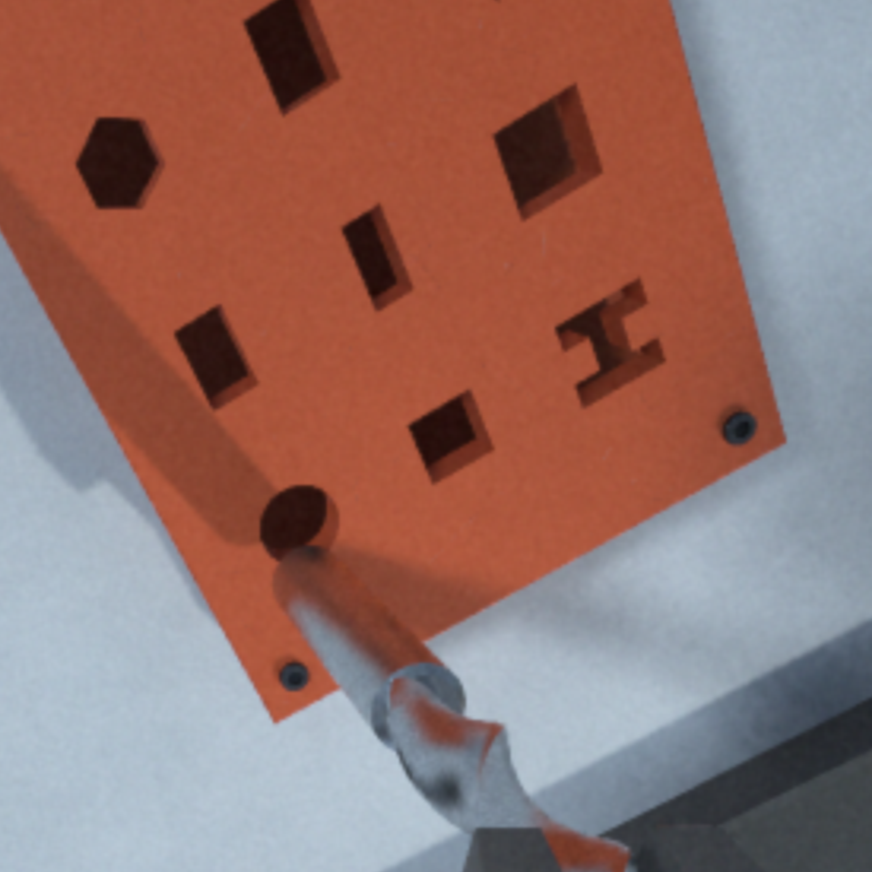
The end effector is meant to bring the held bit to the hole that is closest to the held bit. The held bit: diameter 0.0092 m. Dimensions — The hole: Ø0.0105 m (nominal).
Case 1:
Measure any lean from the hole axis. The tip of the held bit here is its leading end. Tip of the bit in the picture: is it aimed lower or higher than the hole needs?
lower
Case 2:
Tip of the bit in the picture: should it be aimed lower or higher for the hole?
higher
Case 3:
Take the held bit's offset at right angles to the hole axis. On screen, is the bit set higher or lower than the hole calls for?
lower
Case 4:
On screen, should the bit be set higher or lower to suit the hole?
higher
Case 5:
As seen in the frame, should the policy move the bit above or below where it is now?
Above
